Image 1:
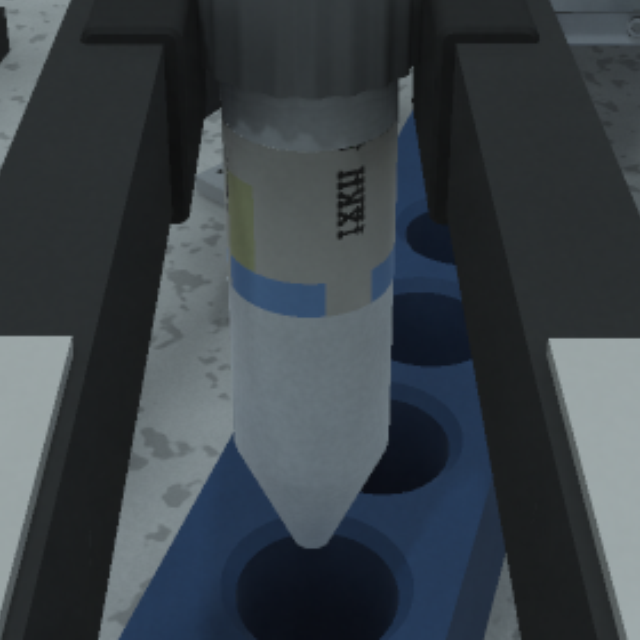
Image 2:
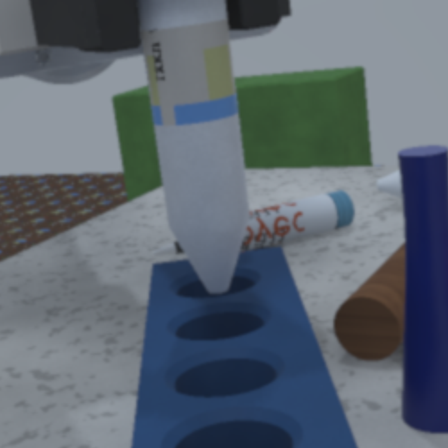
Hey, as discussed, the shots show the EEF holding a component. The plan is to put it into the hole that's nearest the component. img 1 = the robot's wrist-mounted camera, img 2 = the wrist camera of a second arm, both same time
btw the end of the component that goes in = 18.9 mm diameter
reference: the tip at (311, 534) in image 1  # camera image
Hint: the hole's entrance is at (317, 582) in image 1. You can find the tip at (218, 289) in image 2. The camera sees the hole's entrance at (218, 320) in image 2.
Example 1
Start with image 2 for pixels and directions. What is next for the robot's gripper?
It's lined up and straight, so guide it straight in.
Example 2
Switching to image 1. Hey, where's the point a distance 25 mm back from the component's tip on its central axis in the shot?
(311, 378)
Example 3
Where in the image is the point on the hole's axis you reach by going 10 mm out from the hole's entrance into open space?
(317, 525)
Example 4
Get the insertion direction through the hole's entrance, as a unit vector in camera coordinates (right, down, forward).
[0.01, 0.89, 0.45]
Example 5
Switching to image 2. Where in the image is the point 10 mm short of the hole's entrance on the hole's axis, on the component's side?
(213, 280)
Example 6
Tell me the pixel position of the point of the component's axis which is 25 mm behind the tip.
(204, 186)
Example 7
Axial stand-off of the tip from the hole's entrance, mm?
8 mm
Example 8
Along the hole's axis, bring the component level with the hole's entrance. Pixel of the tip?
(222, 320)
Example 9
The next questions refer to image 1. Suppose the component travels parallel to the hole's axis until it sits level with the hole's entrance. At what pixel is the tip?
(311, 579)
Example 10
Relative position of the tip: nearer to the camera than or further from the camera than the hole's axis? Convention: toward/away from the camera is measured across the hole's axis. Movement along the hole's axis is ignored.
Further
